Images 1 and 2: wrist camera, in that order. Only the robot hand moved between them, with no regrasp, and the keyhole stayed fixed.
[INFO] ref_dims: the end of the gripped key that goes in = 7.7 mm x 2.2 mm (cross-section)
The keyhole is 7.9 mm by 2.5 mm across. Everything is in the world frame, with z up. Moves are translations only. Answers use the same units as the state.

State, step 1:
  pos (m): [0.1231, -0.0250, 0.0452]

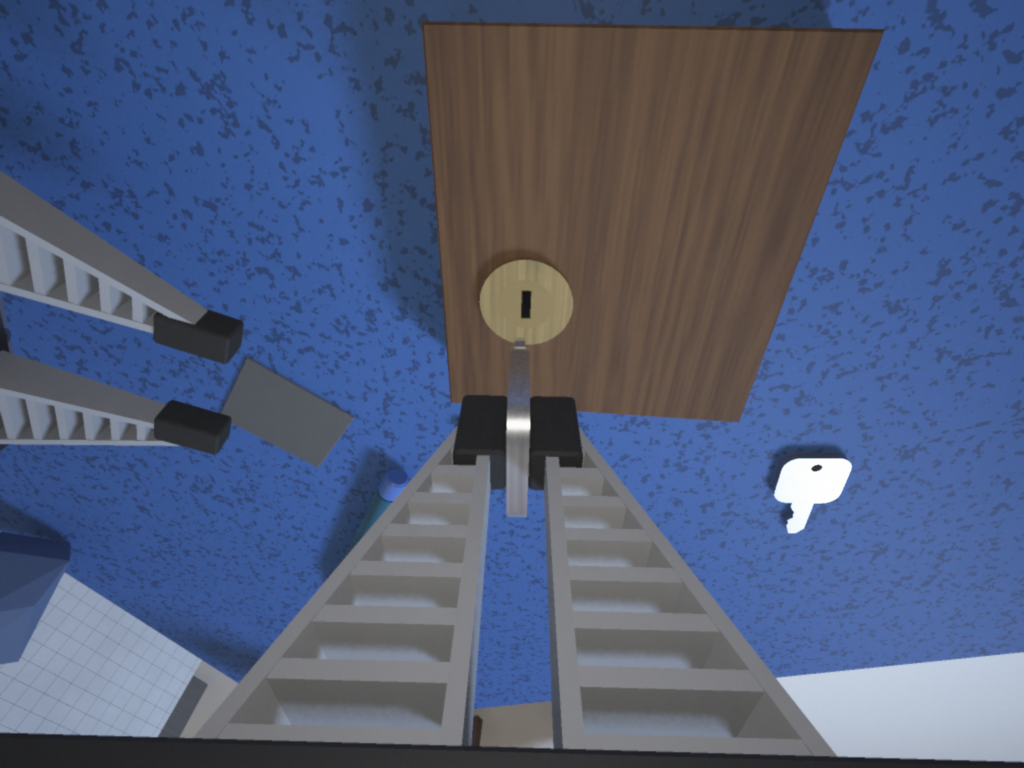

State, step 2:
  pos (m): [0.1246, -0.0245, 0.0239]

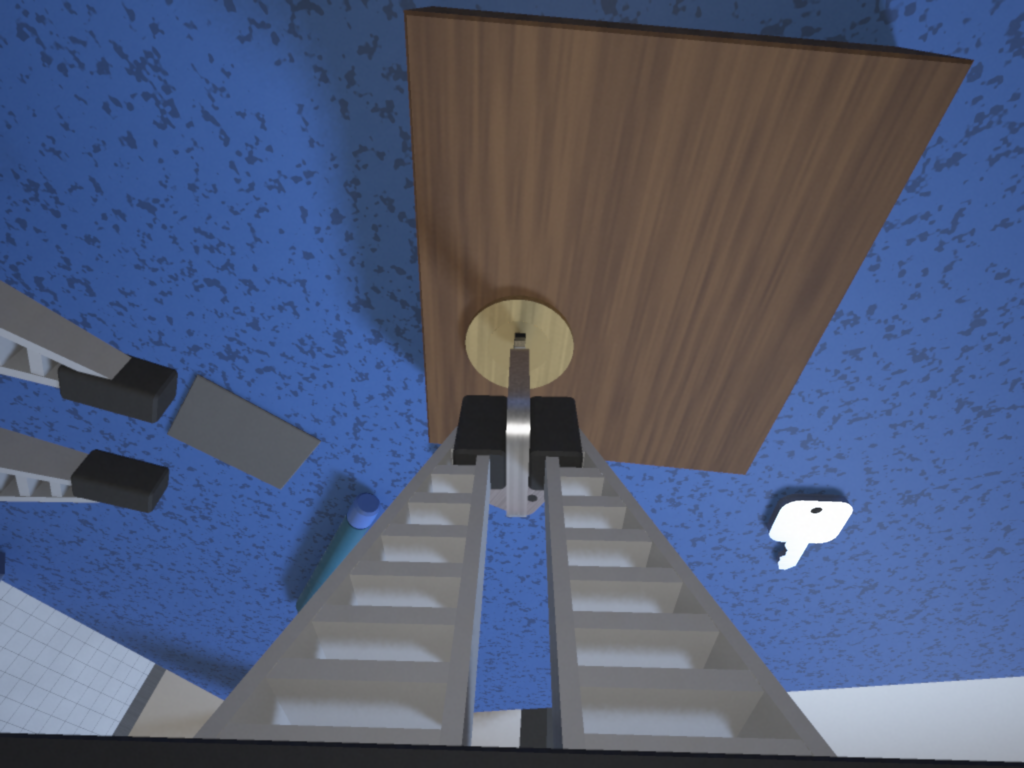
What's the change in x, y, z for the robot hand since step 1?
[0.0015, 0.0005, -0.0213]
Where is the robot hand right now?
[0.1246, -0.0245, 0.0239]
